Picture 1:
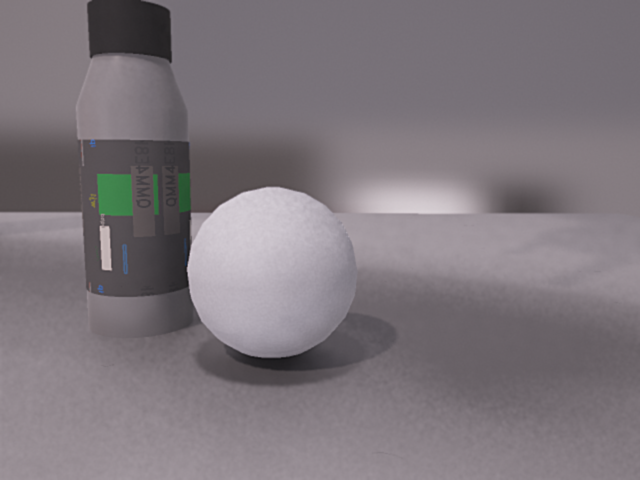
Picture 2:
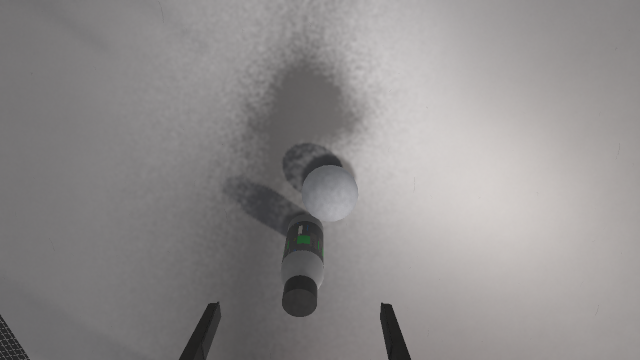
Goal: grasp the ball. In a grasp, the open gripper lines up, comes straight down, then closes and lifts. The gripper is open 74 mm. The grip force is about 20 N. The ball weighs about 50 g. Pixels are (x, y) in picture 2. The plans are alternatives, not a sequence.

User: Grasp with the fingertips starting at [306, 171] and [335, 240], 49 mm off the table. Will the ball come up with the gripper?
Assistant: No.

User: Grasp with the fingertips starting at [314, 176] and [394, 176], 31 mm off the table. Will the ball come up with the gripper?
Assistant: No.
